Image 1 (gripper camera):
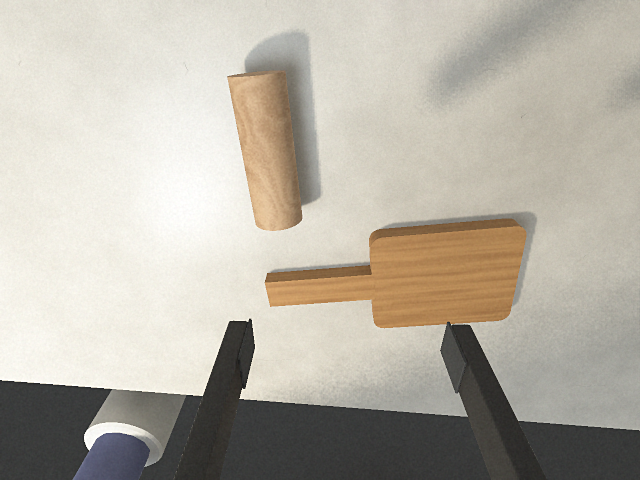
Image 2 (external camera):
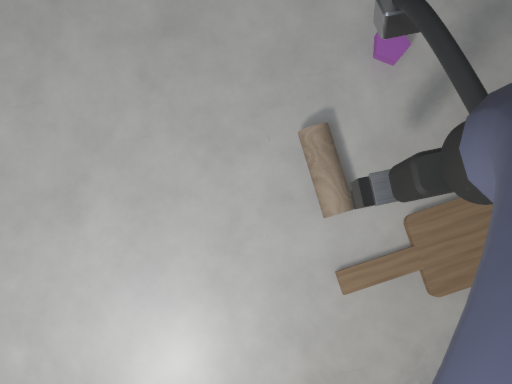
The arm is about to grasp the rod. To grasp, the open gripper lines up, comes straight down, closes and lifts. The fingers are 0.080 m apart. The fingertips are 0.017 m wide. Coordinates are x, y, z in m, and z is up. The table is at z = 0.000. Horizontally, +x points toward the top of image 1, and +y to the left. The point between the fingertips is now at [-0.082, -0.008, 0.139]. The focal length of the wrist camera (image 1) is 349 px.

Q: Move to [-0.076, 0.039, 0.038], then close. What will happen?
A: The fingers miss it, and close on air.

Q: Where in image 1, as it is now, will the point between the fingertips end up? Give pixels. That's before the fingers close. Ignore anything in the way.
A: [271, 216]

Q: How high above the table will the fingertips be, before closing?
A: 0.038 m

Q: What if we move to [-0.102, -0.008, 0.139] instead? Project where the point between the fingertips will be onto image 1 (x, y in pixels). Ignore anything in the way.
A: [346, 367]

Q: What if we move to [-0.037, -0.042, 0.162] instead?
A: [473, 281]
